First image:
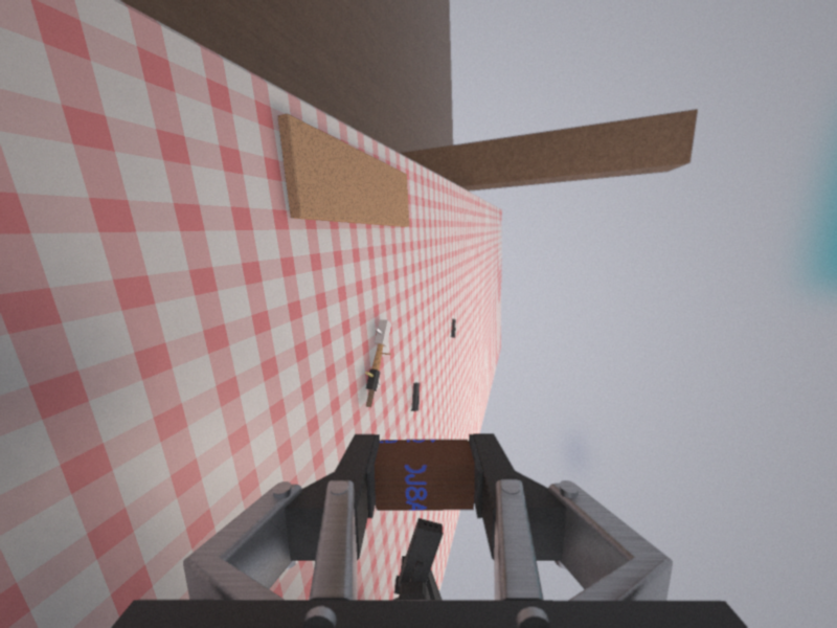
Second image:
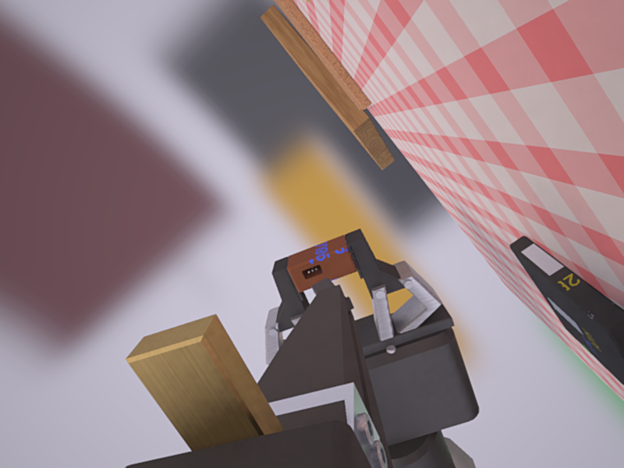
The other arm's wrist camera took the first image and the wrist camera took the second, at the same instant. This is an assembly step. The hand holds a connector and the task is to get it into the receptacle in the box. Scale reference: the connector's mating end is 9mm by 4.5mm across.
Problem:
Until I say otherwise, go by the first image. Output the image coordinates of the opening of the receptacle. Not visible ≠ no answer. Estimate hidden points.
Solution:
(438, 493)
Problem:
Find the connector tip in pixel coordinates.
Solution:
(430, 525)
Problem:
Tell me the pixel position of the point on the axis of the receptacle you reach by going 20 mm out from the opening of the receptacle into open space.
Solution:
(438, 543)
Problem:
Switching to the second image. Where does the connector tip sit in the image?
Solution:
(321, 285)
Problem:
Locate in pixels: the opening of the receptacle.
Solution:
(312, 272)
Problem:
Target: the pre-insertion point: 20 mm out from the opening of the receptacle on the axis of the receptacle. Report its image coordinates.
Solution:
(312, 292)
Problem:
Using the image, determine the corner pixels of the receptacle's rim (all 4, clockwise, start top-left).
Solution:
(301, 271), (319, 264), (323, 273), (305, 279)
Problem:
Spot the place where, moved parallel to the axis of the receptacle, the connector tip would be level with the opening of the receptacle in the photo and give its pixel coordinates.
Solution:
(320, 276)
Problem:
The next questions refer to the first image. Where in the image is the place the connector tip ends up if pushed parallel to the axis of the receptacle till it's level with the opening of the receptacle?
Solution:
(430, 500)
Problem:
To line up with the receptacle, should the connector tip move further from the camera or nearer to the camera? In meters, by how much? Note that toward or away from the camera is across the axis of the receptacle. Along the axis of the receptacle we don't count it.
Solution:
further, 0.0036 m
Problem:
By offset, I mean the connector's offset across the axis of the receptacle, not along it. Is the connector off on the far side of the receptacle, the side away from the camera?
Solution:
No
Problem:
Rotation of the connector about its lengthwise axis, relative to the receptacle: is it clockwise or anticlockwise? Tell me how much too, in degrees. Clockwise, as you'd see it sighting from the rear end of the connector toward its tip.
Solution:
0°
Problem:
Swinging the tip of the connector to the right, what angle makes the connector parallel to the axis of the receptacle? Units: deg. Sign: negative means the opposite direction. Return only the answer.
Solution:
-17
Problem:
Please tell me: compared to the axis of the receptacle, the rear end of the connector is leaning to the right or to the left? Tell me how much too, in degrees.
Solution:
left, 17°
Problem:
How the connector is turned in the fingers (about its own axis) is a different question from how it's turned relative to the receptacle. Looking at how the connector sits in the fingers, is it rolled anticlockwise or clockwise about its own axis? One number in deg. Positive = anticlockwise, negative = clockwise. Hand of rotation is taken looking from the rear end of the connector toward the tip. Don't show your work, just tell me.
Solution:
0
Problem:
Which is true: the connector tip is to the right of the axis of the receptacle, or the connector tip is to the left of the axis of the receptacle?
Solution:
left
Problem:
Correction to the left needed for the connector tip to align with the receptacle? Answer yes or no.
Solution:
no
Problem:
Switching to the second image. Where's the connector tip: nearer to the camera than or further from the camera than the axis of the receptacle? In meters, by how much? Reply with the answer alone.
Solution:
further, 0.0023 m
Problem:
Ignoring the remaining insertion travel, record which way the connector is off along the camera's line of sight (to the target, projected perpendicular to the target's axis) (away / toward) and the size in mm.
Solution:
Away, 2.3 mm
